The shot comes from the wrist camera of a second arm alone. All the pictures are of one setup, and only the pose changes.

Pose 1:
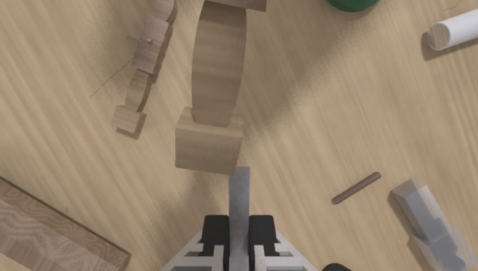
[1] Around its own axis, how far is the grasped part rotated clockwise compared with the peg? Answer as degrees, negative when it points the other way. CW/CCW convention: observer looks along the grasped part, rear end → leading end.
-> 0.0
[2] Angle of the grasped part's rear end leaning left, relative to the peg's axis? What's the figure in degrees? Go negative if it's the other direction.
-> -8.6
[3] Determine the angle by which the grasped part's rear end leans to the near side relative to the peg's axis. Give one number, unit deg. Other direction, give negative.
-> 16.4
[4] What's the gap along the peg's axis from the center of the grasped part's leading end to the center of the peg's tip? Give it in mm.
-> 2 mm

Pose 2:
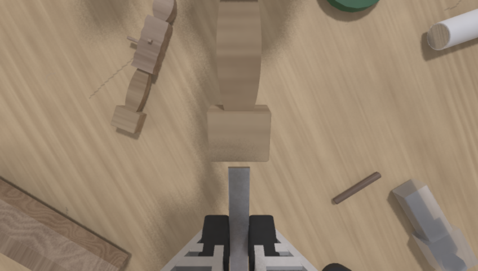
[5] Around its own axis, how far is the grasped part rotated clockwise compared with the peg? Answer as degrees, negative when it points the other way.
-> 0.0
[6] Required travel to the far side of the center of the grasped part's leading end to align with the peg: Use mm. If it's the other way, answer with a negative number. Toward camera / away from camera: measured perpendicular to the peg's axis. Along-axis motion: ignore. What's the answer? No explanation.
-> 0
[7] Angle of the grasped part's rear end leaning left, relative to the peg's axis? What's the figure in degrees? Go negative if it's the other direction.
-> 0.0
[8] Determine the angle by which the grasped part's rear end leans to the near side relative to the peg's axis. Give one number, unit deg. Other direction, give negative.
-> 0.0
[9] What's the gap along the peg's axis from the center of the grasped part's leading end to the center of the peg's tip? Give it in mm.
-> 4 mm

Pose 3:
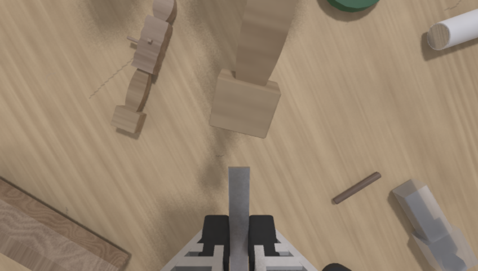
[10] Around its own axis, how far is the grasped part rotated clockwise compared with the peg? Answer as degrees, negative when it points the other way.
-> 1.8
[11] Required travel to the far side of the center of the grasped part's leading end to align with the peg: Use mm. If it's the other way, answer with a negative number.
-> -3
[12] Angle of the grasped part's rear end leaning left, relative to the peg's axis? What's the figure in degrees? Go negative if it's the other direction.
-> -13.7
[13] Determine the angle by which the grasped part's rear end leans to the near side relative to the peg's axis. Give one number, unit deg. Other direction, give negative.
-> 10.4
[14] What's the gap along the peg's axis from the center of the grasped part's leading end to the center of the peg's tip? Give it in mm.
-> 11 mm

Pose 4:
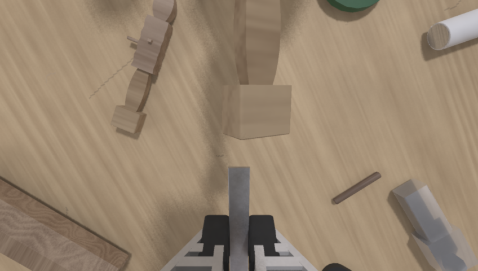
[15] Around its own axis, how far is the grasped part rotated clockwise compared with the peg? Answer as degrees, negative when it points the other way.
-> -30.4
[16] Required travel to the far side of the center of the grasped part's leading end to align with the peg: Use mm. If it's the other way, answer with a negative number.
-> 0
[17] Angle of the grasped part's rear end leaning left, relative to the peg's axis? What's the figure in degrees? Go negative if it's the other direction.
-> 0.5
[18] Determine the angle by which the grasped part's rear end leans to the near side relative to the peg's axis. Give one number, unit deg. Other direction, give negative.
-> -8.9
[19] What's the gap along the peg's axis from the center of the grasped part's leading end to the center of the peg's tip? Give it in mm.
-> 9 mm

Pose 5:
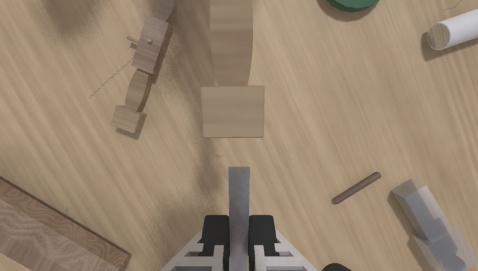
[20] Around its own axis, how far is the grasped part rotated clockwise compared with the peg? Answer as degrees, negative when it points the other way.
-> 1.1
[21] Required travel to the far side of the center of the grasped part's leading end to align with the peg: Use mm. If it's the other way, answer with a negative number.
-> -1
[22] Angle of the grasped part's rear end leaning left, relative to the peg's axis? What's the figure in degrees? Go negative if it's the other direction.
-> 0.8
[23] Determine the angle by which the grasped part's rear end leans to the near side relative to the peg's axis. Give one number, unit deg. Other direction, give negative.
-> -6.6
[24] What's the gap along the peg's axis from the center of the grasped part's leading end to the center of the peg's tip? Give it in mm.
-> 9 mm

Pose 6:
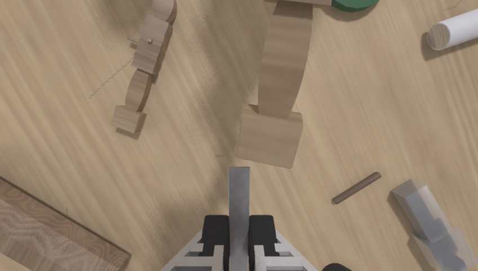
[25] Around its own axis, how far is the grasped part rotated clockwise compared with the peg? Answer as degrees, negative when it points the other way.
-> 11.1
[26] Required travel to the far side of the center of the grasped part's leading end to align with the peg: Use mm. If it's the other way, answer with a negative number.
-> -3
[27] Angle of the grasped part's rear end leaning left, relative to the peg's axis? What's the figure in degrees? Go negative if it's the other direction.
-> -7.0
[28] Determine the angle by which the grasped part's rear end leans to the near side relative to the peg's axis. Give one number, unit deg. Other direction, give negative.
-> 6.6
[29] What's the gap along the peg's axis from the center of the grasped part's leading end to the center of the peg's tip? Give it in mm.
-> 2 mm
